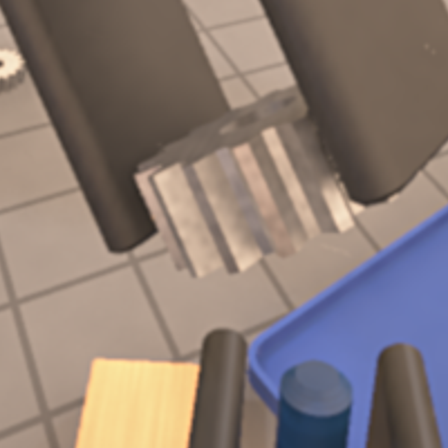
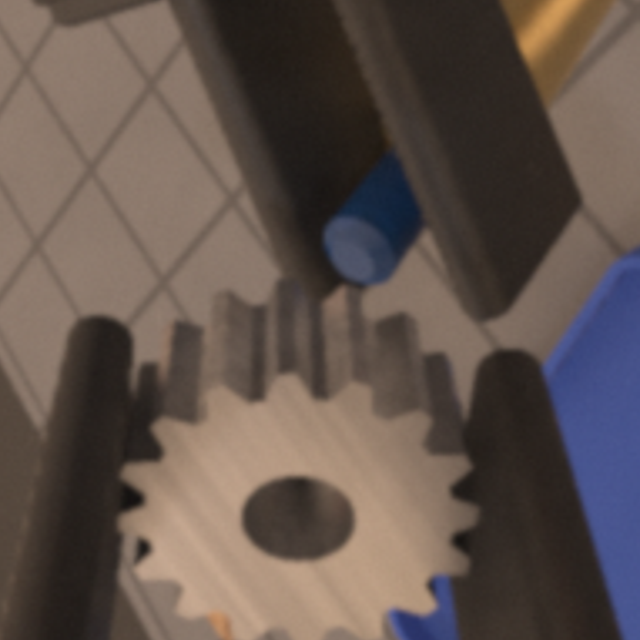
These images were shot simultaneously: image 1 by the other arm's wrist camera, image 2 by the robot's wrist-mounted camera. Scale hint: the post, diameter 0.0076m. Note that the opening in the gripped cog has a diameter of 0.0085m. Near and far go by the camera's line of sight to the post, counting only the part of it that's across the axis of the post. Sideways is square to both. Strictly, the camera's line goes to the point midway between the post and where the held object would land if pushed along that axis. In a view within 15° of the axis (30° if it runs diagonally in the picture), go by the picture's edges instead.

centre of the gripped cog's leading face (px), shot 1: (299, 204)
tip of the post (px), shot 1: (317, 375)
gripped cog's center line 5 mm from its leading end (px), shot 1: (278, 158)
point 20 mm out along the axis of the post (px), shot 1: (334, 196)
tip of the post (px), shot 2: (352, 261)
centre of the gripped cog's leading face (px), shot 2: (295, 413)
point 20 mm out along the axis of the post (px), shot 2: (241, 410)
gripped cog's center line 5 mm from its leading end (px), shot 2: (296, 464)
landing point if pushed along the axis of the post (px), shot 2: (388, 278)
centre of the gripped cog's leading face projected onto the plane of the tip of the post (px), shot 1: (286, 358)
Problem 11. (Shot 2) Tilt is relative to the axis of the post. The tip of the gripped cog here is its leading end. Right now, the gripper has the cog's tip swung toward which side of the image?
Left
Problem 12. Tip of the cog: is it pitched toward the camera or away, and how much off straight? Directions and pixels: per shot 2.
Away, 17.5°
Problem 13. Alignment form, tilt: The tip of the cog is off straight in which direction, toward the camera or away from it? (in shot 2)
The tip is off straight by 17.5° away from the camera.
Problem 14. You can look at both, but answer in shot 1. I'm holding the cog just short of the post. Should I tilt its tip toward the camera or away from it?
Away from the camera.
